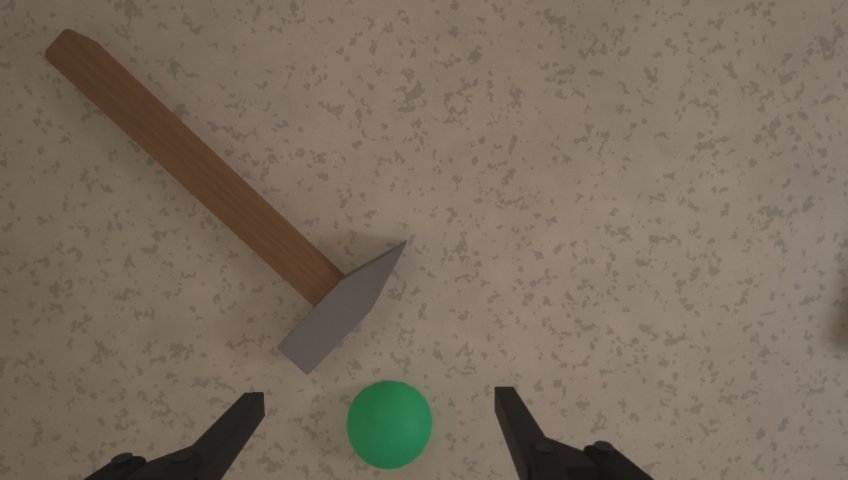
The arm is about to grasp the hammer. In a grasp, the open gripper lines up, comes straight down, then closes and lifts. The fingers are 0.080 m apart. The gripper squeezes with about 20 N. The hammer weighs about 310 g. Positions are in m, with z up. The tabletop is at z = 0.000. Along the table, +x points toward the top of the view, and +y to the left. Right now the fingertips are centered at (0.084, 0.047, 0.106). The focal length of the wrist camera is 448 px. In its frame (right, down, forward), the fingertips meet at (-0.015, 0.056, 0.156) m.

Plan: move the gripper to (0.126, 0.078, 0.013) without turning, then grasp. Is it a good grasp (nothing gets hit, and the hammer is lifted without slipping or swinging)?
No.

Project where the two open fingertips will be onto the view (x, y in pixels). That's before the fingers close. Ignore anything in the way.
(263, 251) and (410, 249)
